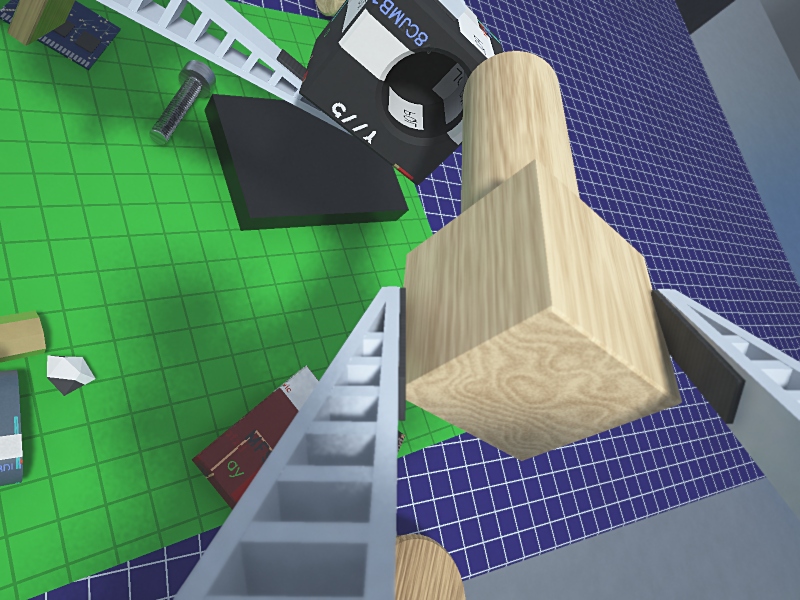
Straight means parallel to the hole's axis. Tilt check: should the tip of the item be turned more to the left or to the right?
left

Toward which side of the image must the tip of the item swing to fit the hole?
Left

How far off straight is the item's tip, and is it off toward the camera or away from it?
5.4°, toward the camera

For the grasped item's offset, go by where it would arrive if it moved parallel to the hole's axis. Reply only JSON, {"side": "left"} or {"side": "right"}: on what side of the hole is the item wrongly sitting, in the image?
{"side": "right"}

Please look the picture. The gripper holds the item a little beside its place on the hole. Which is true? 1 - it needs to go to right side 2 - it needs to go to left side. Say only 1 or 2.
2
